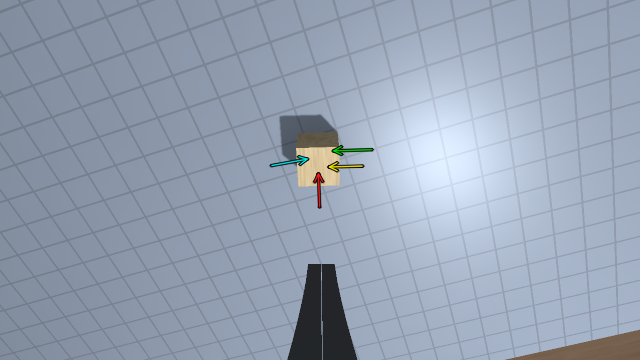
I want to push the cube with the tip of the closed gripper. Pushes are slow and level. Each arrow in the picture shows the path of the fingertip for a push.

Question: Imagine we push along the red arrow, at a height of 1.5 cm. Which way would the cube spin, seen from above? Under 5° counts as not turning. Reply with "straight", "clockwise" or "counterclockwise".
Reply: straight
